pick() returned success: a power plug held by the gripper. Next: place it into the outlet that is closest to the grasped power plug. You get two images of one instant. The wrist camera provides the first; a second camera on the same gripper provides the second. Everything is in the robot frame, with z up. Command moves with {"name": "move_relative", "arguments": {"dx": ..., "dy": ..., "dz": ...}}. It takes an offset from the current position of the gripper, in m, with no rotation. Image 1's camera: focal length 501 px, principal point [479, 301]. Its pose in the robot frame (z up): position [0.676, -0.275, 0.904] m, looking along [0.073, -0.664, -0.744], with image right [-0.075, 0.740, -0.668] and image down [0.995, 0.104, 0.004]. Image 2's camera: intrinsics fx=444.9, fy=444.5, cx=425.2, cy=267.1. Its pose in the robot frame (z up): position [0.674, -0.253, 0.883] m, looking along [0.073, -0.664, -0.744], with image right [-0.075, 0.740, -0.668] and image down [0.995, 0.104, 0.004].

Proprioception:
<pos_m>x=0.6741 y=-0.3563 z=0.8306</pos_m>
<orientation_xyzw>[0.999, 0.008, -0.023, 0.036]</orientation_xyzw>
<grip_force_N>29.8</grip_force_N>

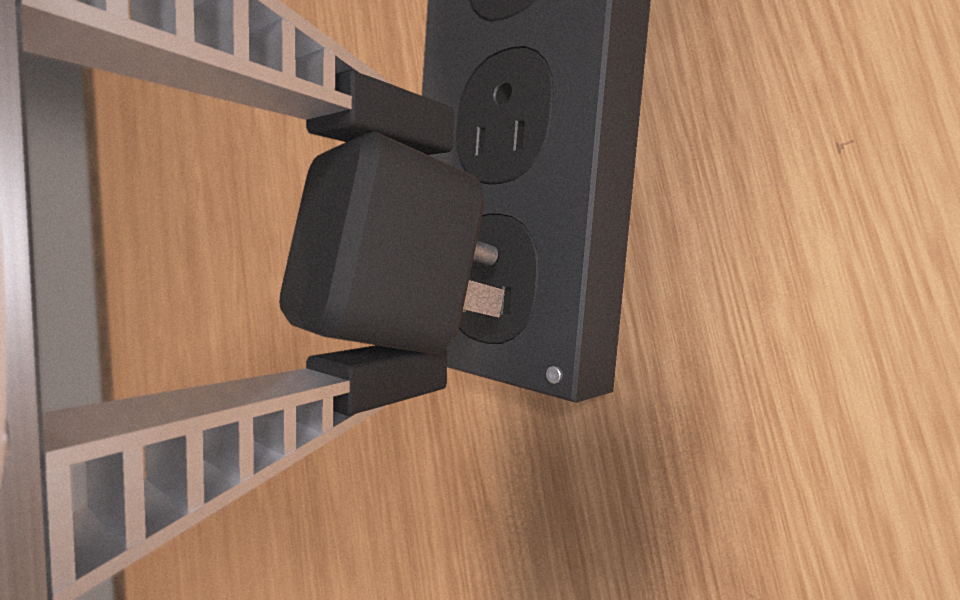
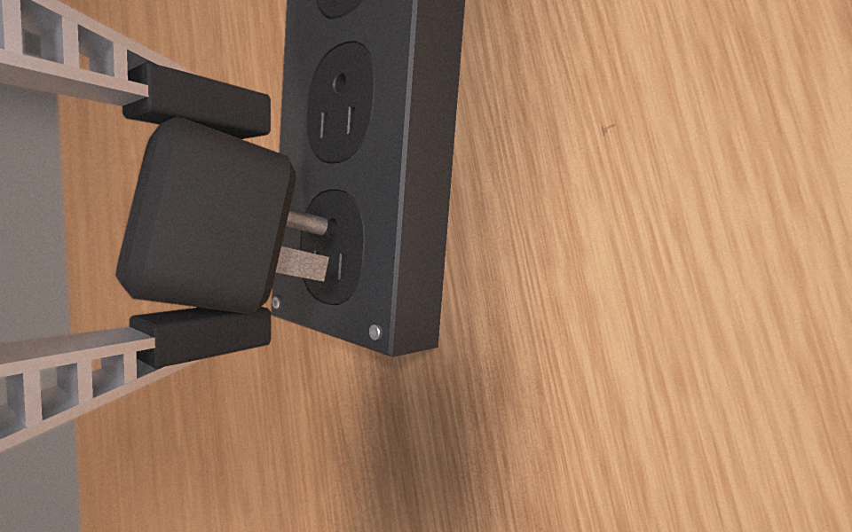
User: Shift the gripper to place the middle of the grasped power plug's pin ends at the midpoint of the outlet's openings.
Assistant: {"name": "move_relative", "arguments": {"dx": -0.0001, "dy": -0.0068, "dz": -0.0079}}
